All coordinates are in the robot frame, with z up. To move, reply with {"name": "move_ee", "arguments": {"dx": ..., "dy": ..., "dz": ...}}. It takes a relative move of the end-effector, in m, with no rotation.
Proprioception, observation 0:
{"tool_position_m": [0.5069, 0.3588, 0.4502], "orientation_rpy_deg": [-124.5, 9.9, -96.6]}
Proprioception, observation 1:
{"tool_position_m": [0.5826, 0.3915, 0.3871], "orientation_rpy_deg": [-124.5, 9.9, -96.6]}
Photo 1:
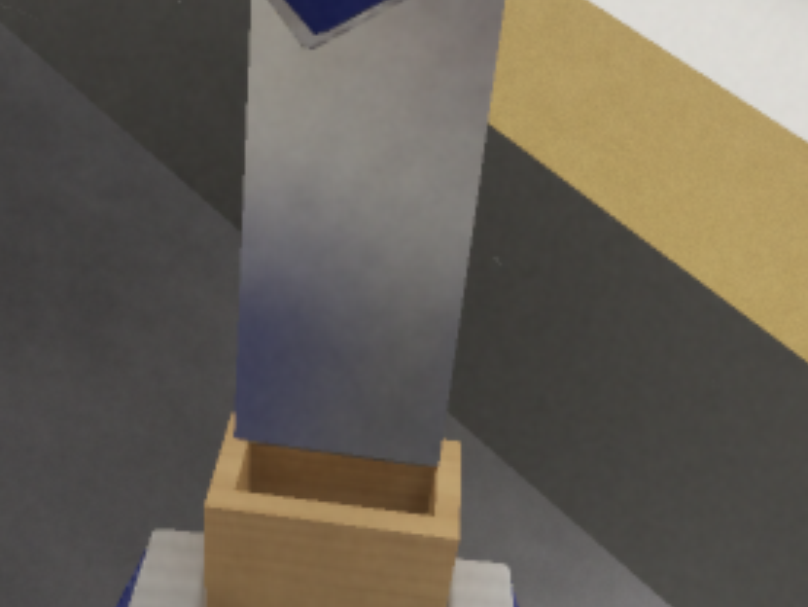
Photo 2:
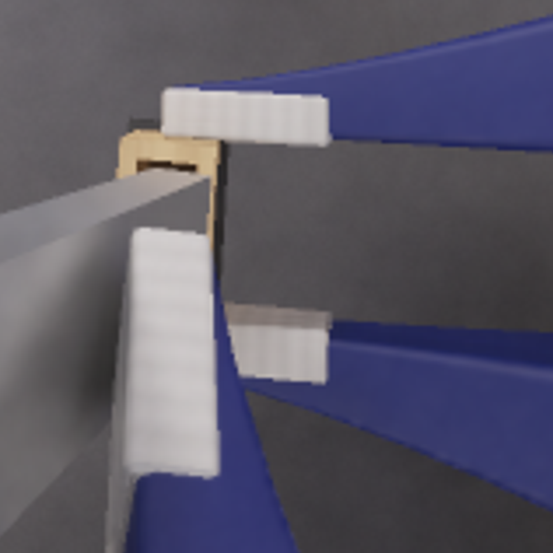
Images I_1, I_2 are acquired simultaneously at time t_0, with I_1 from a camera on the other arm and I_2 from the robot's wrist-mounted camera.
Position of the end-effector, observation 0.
[0.5069, 0.3588, 0.4502]

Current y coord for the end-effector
0.3915
